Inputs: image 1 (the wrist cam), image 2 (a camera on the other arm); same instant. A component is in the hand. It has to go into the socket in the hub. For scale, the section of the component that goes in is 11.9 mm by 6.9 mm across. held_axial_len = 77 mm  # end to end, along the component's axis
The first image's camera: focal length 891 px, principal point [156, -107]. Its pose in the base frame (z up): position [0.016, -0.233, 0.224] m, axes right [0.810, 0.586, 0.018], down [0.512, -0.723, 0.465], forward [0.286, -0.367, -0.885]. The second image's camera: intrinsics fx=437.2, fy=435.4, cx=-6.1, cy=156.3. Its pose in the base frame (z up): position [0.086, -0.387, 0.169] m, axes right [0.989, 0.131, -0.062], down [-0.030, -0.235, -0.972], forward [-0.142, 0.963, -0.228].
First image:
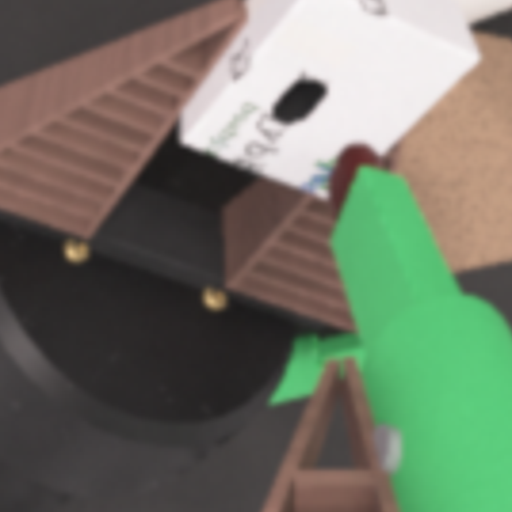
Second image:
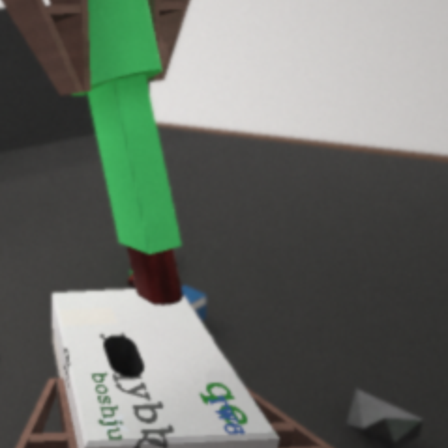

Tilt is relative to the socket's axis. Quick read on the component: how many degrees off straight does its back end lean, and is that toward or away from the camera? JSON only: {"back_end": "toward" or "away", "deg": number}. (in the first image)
{"back_end": "toward", "deg": 19.7}
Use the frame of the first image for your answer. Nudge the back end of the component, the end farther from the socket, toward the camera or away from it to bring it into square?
Away from it
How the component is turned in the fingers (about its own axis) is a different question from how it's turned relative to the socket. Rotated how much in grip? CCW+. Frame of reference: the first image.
-19.4°
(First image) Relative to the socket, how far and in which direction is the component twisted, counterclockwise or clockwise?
It's twisted 11.0° counterclockwise.
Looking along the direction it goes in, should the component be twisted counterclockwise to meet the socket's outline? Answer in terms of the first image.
No.
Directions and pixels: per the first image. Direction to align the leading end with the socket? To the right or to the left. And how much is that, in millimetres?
left, 7 mm
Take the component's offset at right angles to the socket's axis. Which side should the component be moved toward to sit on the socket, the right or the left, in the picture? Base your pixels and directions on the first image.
left
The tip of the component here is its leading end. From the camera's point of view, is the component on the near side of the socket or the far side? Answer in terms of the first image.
The far side.
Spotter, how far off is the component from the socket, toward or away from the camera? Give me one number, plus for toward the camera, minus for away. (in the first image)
-4 mm
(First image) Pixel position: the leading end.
[351, 172]
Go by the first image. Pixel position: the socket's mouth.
[299, 101]
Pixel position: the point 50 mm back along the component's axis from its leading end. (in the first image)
[447, 412]
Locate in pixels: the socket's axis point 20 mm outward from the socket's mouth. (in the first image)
[313, 195]
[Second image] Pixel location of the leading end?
[159, 295]
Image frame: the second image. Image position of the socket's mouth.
[123, 354]
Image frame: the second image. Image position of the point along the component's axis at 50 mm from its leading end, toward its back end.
[110, 61]
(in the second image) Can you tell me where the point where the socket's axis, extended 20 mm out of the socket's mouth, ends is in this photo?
[127, 275]
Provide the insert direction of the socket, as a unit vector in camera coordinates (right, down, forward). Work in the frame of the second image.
[0.05, 0.95, 0.32]
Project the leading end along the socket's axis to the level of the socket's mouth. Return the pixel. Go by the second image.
[155, 348]
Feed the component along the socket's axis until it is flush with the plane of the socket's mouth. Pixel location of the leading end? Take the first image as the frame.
[339, 110]
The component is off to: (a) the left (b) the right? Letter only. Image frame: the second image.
b
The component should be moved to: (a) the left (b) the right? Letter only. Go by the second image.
a
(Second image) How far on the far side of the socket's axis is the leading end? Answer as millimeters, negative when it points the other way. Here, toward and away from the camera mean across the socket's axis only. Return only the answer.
+4
